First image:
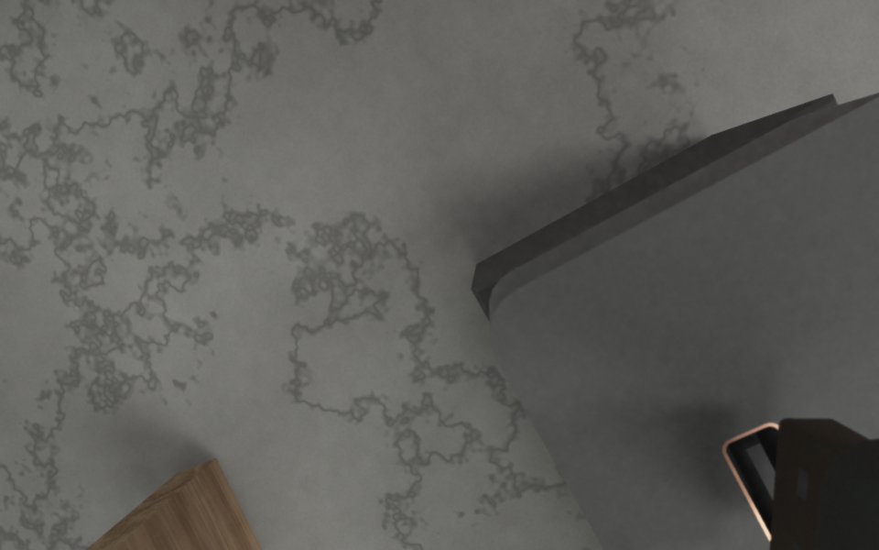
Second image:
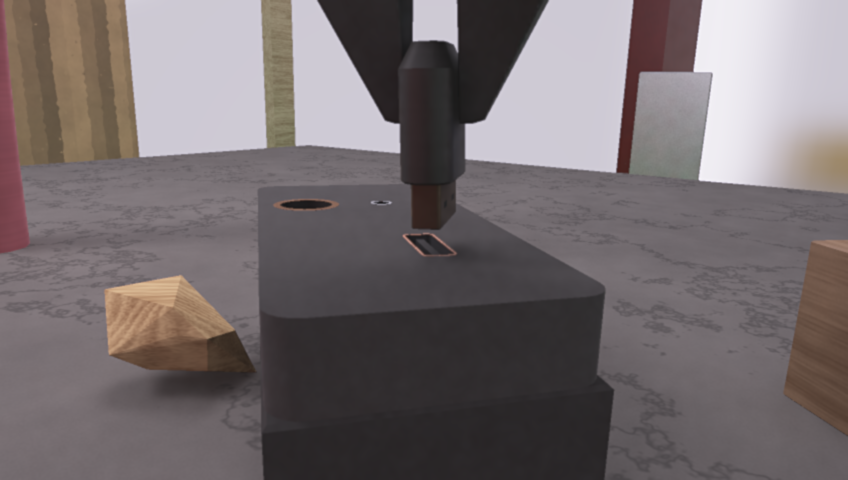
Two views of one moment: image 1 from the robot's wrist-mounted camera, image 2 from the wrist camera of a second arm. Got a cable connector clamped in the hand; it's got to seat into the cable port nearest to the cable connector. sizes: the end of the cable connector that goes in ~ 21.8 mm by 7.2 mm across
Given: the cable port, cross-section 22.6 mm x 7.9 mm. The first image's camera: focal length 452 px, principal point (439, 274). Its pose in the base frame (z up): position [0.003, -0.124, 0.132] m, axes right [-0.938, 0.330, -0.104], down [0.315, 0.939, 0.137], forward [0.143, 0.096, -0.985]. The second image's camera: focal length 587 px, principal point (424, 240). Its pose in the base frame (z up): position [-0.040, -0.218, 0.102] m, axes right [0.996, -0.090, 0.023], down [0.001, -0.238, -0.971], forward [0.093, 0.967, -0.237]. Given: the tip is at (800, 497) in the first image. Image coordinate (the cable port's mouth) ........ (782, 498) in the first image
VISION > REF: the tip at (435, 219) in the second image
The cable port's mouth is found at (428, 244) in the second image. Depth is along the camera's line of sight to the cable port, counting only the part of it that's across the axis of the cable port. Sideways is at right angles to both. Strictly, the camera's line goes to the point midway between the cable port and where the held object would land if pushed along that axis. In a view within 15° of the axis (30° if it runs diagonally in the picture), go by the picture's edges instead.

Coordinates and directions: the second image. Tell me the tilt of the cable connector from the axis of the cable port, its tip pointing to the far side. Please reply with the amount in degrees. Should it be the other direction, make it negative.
+1
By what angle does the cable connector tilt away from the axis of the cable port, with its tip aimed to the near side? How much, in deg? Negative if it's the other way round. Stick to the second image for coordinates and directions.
-1
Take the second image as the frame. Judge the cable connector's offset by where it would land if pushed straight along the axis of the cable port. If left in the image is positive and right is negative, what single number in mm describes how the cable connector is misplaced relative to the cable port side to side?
-2 mm
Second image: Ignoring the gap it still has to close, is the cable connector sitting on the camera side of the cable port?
Yes
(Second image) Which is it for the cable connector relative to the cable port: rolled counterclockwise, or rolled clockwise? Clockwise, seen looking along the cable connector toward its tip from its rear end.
clockwise
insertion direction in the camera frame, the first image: [0.10, -0.14, 0.99]
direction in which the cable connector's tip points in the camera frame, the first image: [0.07, -0.12, 0.99]
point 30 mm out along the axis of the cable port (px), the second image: (431, 128)
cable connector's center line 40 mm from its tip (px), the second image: (433, 52)
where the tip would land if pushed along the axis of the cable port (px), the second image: (434, 249)
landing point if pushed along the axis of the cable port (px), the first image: (765, 464)
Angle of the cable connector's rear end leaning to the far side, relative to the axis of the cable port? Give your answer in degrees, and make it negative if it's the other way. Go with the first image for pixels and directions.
+1
